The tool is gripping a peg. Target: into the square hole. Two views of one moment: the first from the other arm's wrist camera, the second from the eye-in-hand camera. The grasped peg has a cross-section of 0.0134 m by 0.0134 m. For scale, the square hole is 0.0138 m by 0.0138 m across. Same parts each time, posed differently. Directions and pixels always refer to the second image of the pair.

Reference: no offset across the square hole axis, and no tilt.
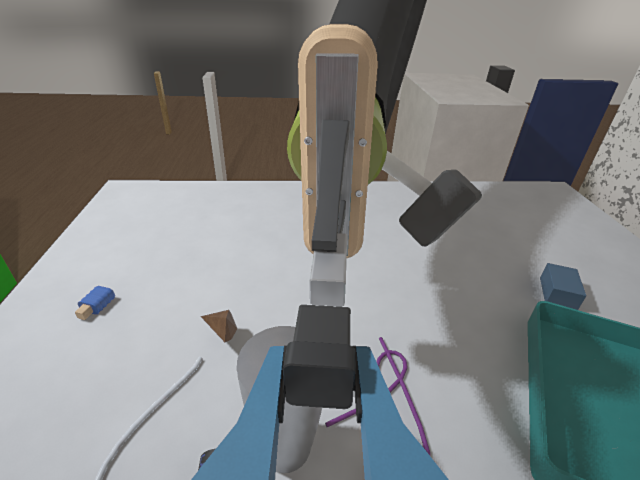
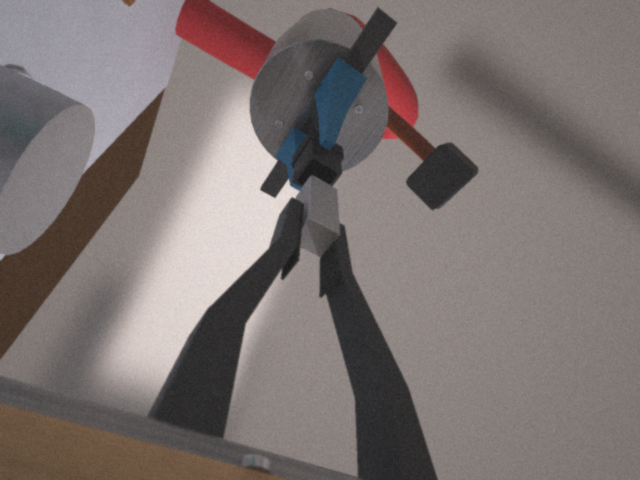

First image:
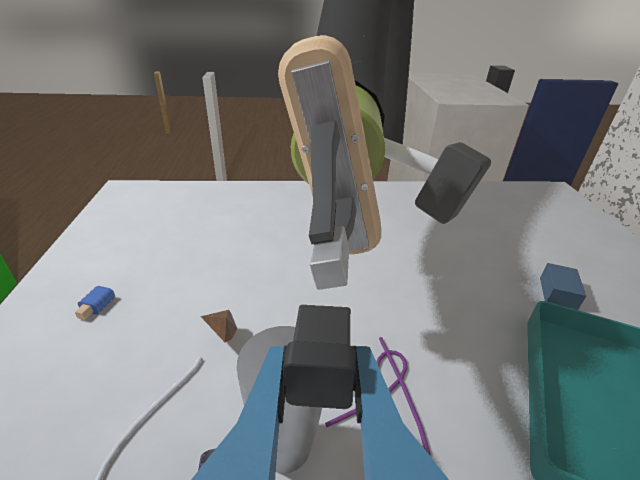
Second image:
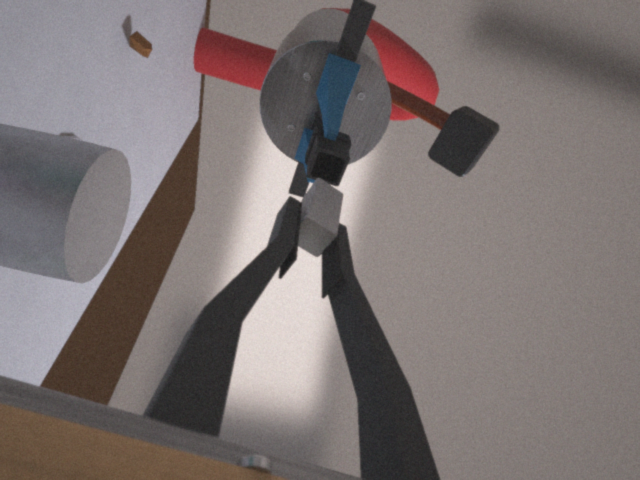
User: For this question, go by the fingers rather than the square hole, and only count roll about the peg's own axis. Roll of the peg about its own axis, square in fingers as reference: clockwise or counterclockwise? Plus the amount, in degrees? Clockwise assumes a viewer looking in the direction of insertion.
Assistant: 0 degrees
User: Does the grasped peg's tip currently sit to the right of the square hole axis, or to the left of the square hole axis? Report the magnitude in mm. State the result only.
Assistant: Left, 2.4 mm
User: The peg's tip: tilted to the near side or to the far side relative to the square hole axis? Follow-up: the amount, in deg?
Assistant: Far side, 3 degrees
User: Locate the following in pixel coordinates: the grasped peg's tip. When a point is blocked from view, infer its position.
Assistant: (322, 196)
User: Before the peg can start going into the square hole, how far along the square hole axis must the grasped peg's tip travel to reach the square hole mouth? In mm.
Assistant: 28.2 mm

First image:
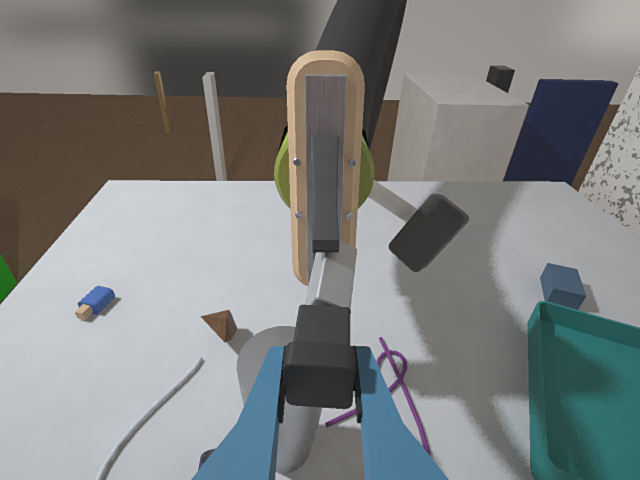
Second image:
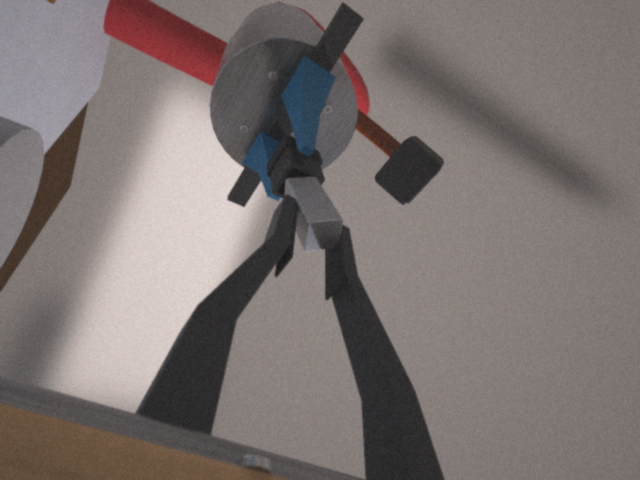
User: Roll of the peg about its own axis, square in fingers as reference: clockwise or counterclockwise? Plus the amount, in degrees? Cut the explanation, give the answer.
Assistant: Counterclockwise, 28 degrees
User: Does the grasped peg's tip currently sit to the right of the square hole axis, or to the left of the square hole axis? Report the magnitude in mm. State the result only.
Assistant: Right, 0.1 mm
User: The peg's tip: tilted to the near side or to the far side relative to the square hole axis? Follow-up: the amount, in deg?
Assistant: Near side, 2 degrees
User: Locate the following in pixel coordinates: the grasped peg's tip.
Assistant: (300, 191)
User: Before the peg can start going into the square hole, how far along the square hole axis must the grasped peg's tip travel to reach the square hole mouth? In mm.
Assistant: 3.9 mm

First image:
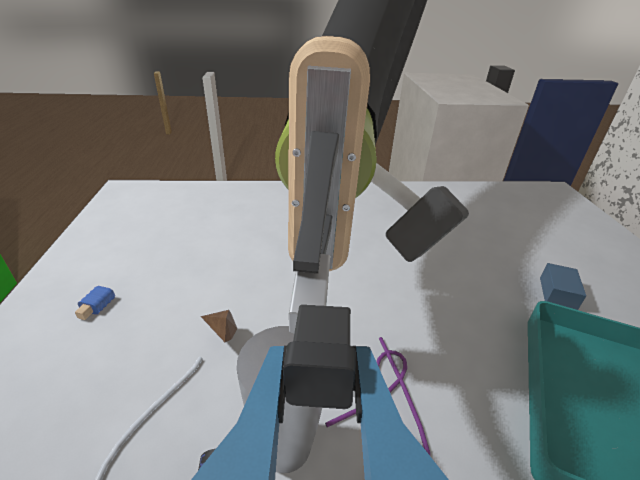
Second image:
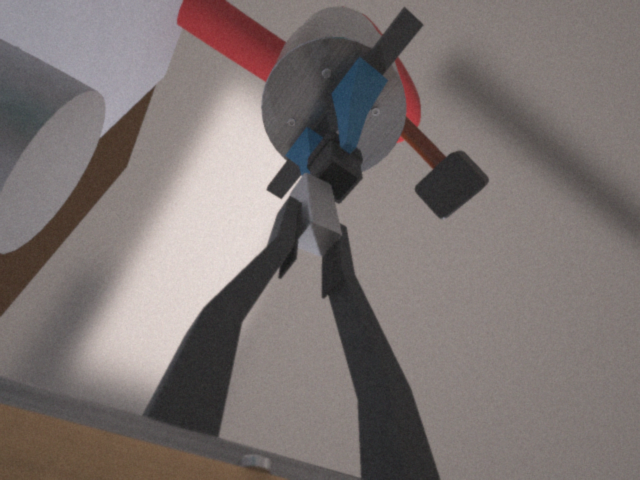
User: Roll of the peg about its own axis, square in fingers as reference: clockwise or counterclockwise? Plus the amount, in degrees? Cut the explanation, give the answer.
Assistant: 0 degrees
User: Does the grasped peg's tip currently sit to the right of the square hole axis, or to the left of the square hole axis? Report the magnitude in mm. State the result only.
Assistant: Left, 10.8 mm
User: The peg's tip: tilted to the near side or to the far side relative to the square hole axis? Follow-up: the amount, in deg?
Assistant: Near side, 5 degrees
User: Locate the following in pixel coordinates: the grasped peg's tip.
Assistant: (310, 189)
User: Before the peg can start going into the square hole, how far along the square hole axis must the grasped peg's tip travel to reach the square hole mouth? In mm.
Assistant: 6.0 mm

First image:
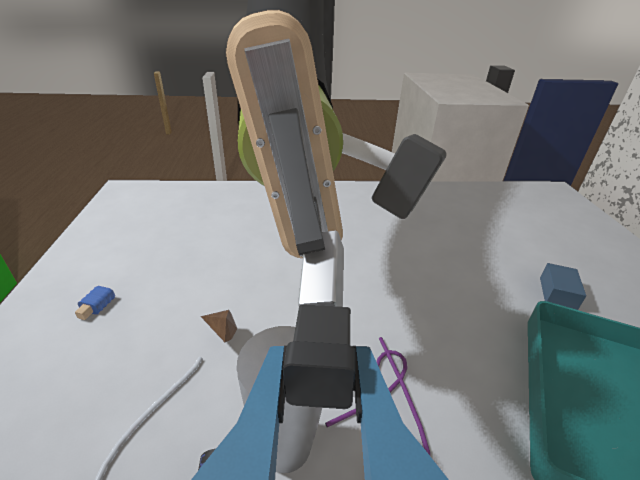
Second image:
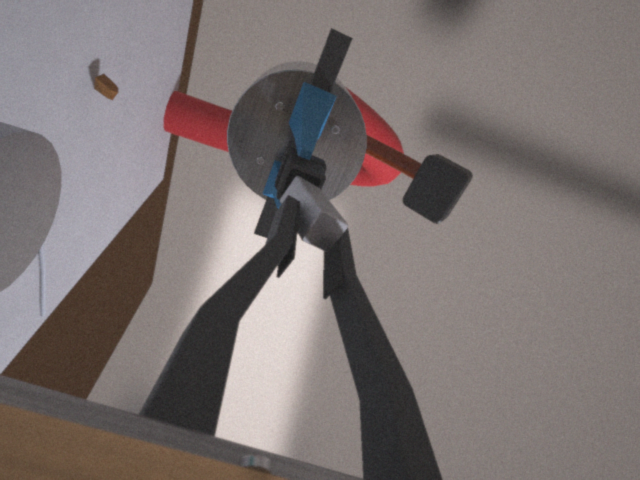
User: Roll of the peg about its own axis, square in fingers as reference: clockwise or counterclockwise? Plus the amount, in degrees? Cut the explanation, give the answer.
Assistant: Clockwise, 4 degrees
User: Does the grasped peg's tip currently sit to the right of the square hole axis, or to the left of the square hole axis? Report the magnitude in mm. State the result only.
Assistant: Left, 0.5 mm
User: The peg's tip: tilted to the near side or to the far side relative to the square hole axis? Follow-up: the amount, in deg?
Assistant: Near side, 8 degrees
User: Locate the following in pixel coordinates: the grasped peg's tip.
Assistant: (300, 194)
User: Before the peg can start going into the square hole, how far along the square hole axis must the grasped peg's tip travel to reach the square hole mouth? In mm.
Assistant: 4.6 mm
